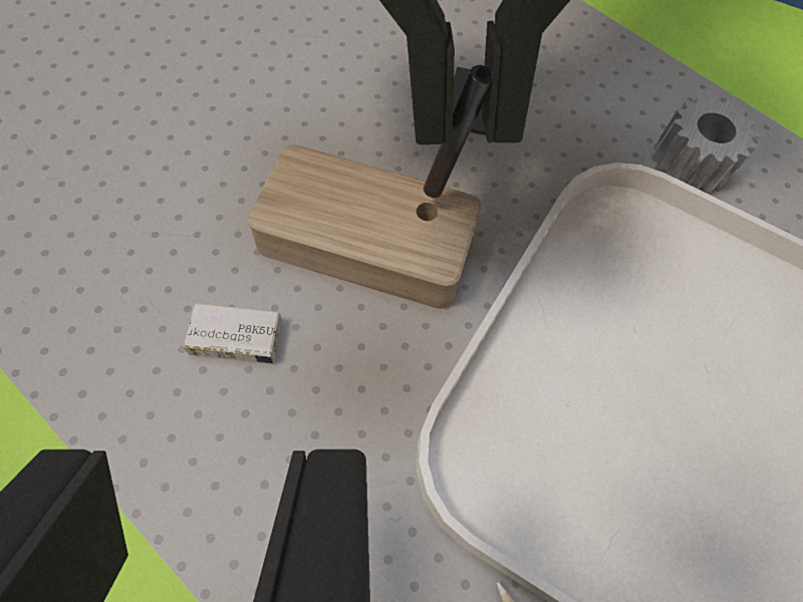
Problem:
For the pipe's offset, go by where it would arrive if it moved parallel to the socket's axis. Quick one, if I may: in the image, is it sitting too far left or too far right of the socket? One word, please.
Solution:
right

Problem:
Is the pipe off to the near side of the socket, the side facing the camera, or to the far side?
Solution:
far

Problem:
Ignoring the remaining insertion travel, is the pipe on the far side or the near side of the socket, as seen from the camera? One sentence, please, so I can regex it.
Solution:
It is on the far side.

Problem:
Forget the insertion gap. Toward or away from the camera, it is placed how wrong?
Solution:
Too far away from the camera

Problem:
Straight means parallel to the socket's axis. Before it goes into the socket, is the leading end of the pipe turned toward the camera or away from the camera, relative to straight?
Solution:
toward

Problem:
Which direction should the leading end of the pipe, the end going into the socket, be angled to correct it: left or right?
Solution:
right

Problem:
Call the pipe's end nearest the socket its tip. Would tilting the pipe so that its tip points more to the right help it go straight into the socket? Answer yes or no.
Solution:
yes

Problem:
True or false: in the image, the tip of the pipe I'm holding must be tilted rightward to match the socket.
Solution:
True
